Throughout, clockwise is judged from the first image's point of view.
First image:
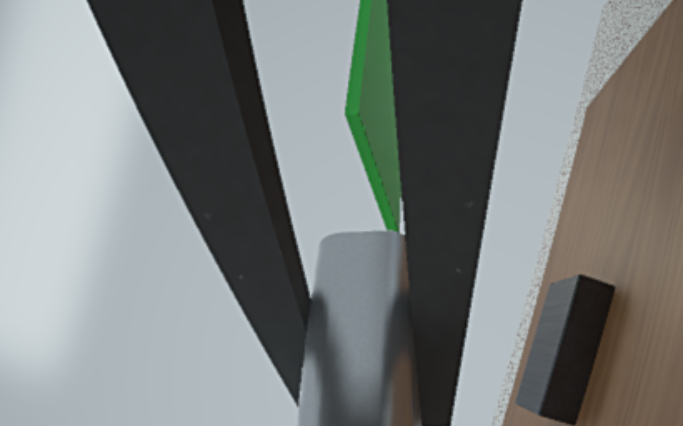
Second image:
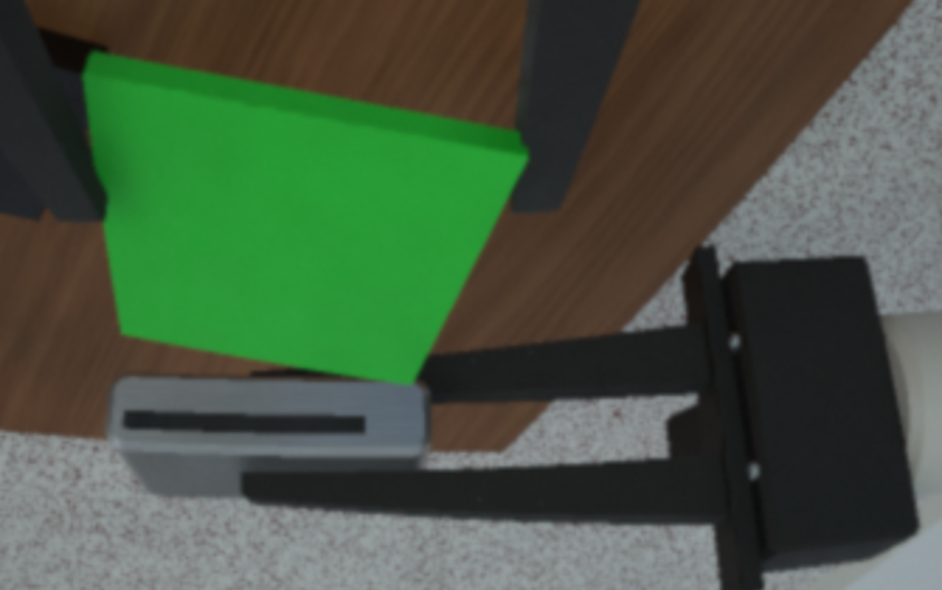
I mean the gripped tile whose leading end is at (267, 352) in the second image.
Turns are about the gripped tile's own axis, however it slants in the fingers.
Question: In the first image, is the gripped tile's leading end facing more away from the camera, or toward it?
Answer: toward
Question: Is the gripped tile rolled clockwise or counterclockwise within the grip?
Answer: counterclockwise
